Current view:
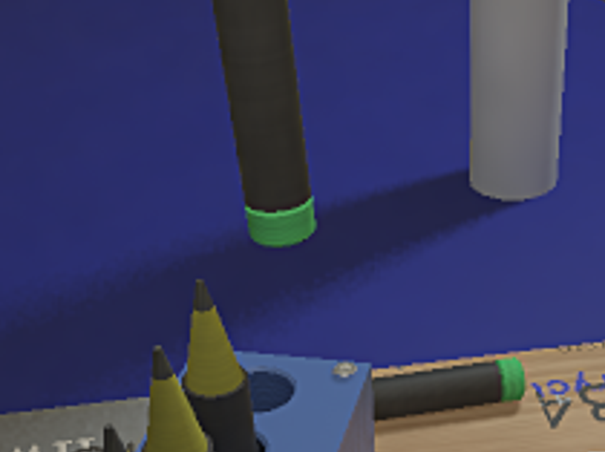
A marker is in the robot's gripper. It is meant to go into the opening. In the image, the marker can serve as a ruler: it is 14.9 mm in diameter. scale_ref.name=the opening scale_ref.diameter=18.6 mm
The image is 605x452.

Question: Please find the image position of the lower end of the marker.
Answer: (283, 233)
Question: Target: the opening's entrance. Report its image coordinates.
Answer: (256, 389)
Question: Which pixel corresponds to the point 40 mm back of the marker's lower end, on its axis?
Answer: (257, 50)
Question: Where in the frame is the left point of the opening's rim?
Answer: (219, 393)
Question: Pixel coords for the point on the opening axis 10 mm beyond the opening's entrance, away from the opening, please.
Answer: (252, 355)
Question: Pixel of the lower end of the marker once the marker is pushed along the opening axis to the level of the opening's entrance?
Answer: (298, 389)
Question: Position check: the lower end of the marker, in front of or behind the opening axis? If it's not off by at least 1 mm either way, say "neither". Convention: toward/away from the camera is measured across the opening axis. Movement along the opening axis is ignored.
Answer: in front
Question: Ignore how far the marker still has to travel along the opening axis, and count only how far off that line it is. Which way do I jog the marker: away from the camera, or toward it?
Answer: away
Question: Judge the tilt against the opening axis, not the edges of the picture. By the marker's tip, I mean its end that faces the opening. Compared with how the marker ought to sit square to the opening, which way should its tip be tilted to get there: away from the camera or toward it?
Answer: Away from the camera
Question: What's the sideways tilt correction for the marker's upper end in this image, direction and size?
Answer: Right, 2.3°
